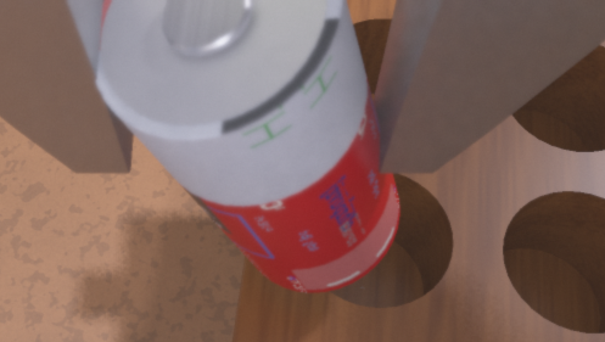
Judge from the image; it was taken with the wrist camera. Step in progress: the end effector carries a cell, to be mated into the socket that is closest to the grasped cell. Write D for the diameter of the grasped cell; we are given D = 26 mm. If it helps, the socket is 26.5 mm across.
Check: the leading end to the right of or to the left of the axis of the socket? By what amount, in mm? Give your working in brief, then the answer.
Leading end at (318, 216), socket at (375, 235)
Gap along the axis ≈ 7.6 mm
Pushed straight in, it lands at (314, 237)
Its miss has a component of 58.5 px to the left
Scale that way ≈ 5.88 px/mm
Offset = 58.5 / 5.88 = 9.9 mm
Answer: 9.9 mm left

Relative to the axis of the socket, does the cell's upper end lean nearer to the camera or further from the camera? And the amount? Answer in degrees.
9° nearer

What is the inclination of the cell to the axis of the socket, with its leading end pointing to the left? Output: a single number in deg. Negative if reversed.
-15

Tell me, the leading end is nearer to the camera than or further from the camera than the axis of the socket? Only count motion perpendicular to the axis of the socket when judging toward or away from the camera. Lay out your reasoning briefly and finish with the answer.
Leading end at (318, 216), socket at (375, 235)
Gap along the axis ≈ 7.6 mm
Pushed straight in, it lands at (314, 237)
Its miss has a component of 16.5 px nearer to the camera
Scale that way ≈ 5.21 px/mm
Offset = 16.5 / 5.21 = 3.2 mm
Answer: nearer

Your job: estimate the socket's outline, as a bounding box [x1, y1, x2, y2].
[298, 169, 452, 307]

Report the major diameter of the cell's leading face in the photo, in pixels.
162

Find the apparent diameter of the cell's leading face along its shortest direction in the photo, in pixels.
144

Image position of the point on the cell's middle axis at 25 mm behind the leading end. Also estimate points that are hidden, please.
(277, 141)

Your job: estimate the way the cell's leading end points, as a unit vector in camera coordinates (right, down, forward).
[0.29, 0.29, 0.91]

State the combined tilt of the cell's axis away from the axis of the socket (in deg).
18
